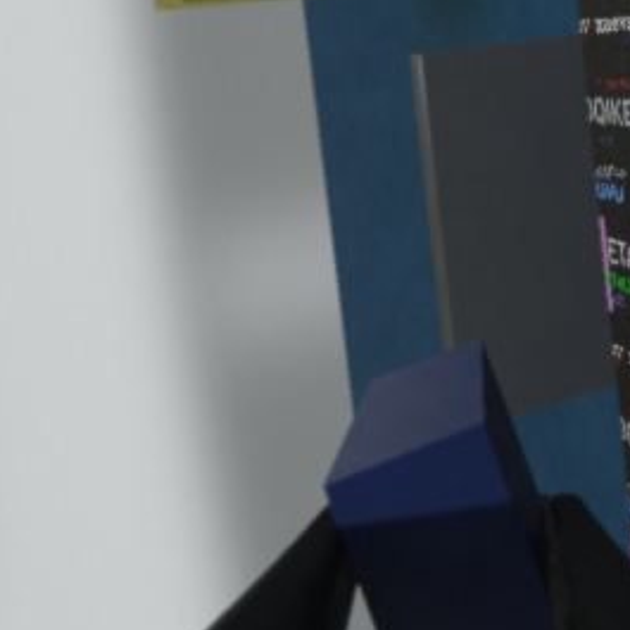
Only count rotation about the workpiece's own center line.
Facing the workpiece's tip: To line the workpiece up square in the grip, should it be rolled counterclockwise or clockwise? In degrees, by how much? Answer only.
20° counterclockwise
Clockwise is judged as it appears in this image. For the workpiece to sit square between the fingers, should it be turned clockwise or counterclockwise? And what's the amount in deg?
20° clockwise
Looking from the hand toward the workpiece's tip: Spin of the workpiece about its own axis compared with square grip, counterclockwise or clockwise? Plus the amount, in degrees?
20° counterclockwise
